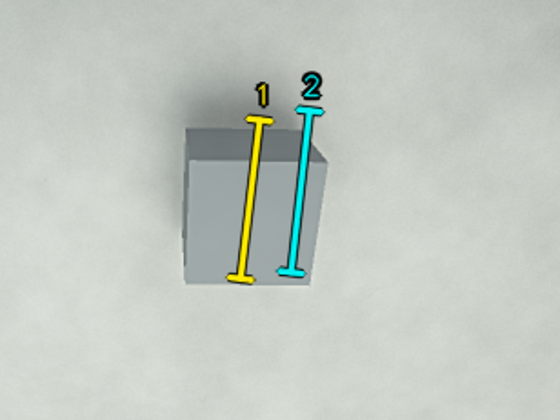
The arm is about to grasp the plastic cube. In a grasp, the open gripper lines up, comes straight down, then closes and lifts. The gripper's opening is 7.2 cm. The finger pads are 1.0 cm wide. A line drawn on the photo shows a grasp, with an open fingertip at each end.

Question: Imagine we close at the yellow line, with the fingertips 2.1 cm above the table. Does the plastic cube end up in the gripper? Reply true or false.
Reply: true
